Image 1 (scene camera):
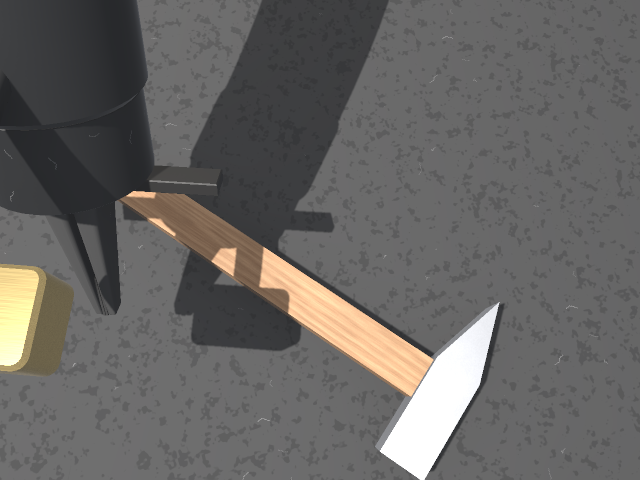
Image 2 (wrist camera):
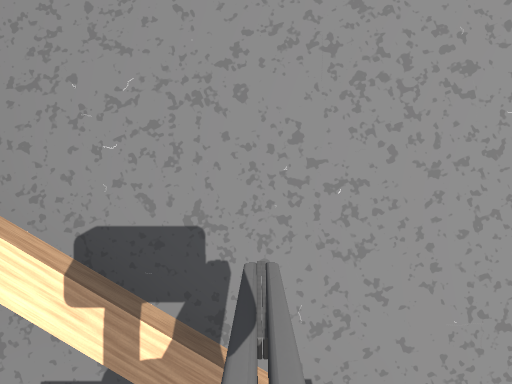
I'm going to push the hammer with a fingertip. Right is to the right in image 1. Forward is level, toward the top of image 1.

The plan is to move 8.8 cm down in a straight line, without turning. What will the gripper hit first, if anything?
The table
